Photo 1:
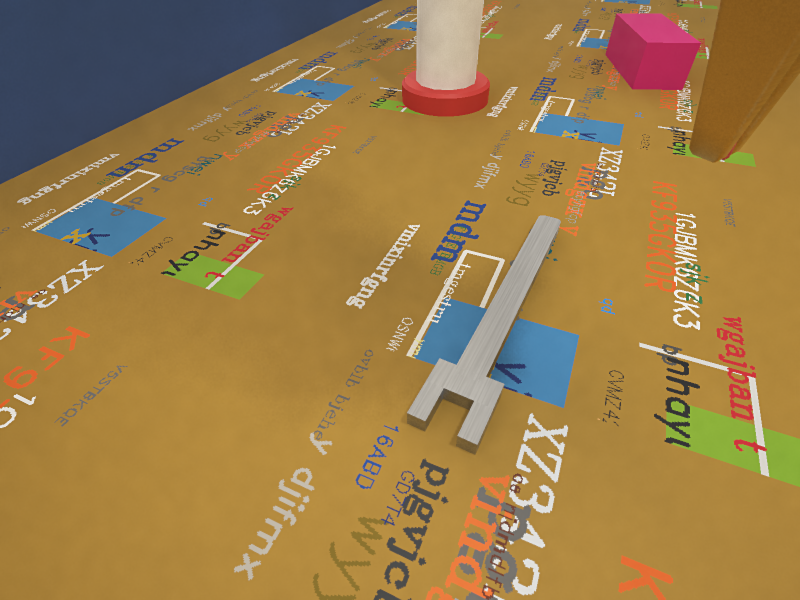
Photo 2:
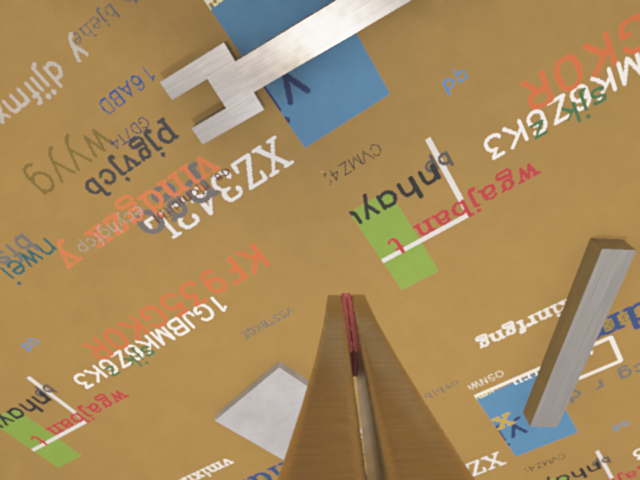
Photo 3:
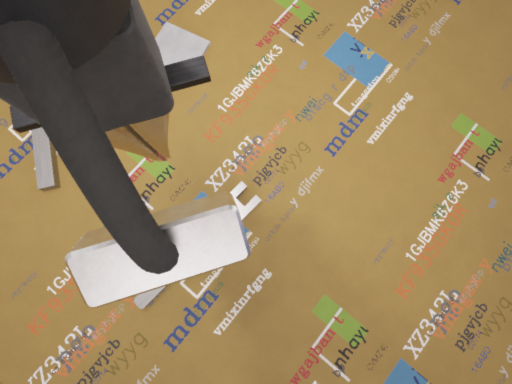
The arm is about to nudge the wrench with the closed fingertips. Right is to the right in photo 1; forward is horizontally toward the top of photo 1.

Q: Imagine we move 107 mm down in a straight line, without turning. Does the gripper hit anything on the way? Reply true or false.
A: false
